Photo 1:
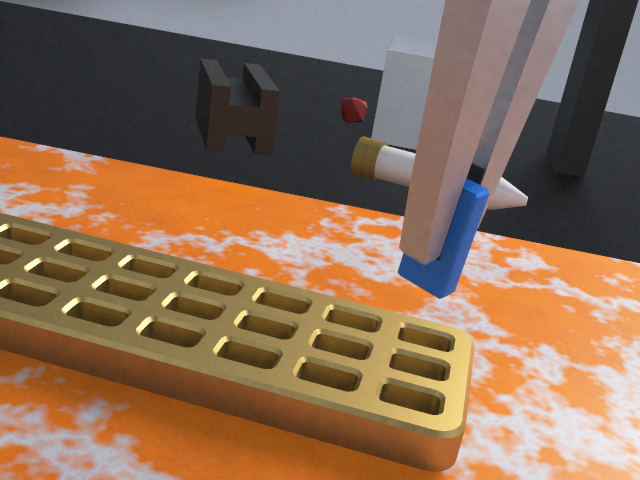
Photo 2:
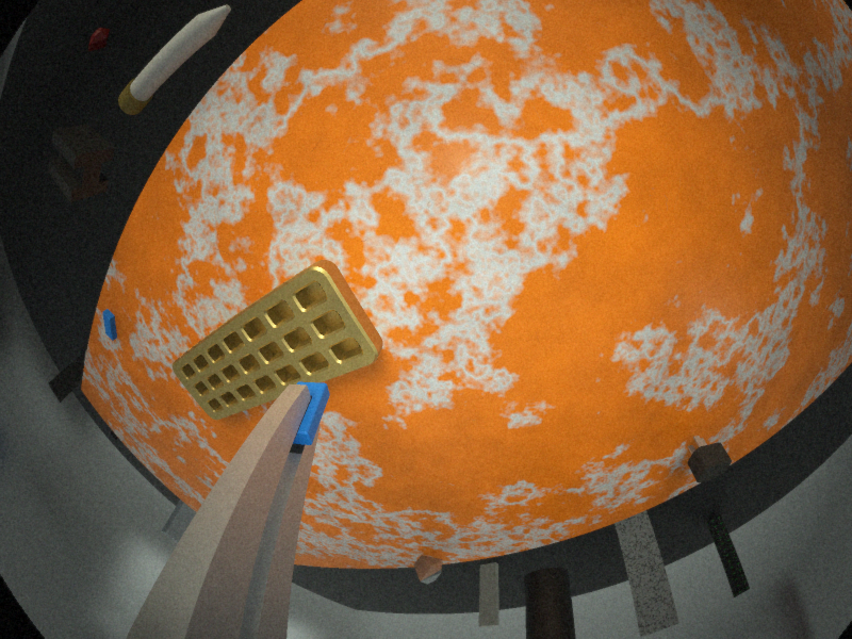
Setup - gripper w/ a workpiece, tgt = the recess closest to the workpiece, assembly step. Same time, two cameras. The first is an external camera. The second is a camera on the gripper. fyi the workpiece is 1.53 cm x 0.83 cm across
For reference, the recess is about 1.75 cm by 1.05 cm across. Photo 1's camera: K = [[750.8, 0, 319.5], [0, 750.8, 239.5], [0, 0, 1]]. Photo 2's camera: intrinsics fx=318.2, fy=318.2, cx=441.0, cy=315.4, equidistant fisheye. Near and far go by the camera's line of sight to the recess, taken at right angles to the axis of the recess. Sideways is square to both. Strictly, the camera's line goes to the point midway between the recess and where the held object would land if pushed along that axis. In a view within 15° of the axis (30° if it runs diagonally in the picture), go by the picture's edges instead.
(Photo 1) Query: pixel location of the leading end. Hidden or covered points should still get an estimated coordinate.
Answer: [425, 283]

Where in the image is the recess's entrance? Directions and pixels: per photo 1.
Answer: [410, 395]

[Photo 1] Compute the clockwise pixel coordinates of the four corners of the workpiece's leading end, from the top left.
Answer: [398, 274], [412, 268], [452, 292], [439, 299]

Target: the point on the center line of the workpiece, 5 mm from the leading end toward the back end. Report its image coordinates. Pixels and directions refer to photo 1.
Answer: [430, 268]

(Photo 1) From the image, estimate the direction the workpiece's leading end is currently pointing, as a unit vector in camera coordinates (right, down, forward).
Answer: [-0.21, 0.86, 0.46]

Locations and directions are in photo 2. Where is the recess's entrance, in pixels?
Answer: [345, 350]

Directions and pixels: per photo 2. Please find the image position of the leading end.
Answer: [314, 388]

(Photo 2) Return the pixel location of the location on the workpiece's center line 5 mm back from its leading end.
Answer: [310, 395]

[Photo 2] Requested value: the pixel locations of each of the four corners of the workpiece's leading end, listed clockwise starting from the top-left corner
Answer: [299, 382], [325, 383], [329, 394], [302, 392]

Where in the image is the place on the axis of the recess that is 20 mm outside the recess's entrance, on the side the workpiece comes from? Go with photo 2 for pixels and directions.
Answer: [333, 372]

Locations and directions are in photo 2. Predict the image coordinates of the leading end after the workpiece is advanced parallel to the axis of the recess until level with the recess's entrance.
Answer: [338, 348]

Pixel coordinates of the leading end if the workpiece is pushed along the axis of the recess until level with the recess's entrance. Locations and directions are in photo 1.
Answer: [401, 387]

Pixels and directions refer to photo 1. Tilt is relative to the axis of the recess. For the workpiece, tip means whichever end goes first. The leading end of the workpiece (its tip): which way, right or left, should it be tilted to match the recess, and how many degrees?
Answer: Right, 5°

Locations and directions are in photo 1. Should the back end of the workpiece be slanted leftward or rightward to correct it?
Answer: It should be slanted leftward.

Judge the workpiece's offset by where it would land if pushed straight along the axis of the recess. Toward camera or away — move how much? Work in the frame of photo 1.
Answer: 2.9 mm toward the camera.

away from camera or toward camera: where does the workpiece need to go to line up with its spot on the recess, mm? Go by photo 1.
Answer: toward camera, 2.9 mm

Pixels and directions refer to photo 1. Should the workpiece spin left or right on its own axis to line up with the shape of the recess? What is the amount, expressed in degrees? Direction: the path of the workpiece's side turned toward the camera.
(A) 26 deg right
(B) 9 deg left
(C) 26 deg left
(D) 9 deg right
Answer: A

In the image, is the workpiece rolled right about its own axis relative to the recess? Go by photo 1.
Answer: No

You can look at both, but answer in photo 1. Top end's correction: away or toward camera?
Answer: away

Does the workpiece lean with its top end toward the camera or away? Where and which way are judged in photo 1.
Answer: toward
